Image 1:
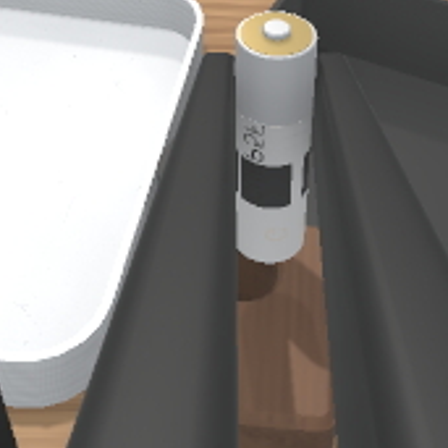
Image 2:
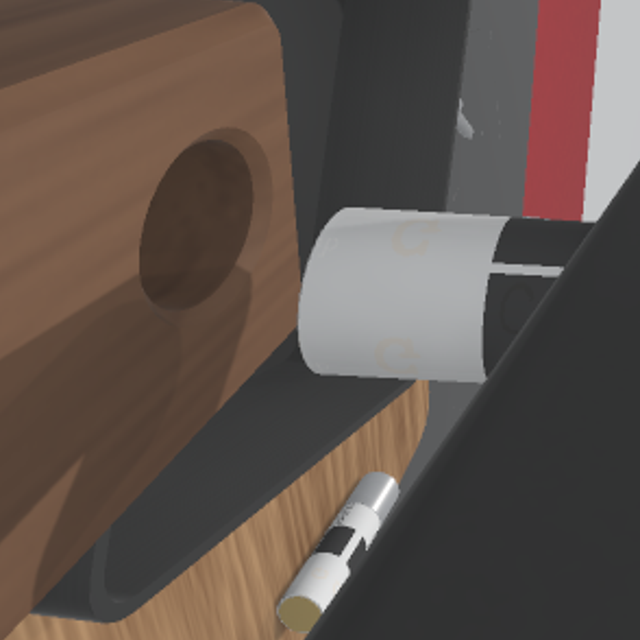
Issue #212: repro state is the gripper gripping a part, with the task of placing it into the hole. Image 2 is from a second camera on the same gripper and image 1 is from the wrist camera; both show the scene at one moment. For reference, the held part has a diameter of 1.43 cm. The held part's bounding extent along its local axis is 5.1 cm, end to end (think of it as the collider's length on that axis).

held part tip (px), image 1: (268, 236)
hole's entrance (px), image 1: (242, 267)
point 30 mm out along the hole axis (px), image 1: (247, 166)
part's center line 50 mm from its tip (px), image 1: (276, 33)
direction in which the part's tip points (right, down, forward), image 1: [-0.01, 0.85, 0.52]
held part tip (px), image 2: (334, 288)
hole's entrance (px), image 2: (214, 225)
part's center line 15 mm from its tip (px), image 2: (503, 297)
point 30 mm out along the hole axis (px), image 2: (551, 262)
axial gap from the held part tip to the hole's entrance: 10.6 mm
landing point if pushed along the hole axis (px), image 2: (218, 275)
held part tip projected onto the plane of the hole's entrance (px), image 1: (266, 269)
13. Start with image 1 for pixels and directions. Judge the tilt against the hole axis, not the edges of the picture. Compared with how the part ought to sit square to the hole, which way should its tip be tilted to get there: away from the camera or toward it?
Away from the camera
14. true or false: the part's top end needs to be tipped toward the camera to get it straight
true
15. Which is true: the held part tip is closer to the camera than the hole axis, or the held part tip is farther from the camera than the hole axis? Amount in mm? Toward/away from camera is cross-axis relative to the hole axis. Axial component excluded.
closer, 0.2 mm
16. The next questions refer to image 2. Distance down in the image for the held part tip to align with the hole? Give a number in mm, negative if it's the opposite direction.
-4.2
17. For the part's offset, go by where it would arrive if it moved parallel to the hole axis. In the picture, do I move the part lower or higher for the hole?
Move it higher in the picture.
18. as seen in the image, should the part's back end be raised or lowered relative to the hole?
it should be lowered.
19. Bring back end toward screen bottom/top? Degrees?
Toward screen bottom, 3°
